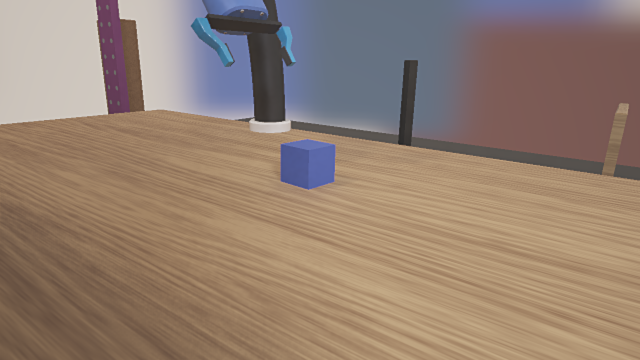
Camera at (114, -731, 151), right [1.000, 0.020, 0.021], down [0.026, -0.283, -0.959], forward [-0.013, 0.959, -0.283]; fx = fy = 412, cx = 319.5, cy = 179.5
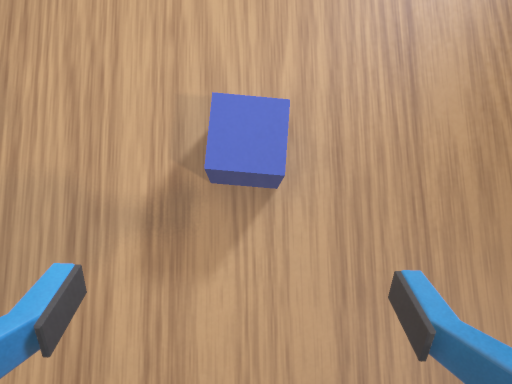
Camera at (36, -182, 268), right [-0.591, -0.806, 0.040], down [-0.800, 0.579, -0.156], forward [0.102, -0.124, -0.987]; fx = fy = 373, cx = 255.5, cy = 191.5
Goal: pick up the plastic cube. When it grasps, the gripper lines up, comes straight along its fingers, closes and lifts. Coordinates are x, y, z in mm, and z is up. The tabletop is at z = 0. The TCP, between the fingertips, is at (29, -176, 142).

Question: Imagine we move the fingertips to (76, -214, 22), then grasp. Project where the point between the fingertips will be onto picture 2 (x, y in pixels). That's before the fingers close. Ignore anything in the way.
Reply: (244, 174)

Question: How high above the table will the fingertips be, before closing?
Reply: 22 mm

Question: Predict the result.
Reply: It's held firmly, and lifts cleanly.
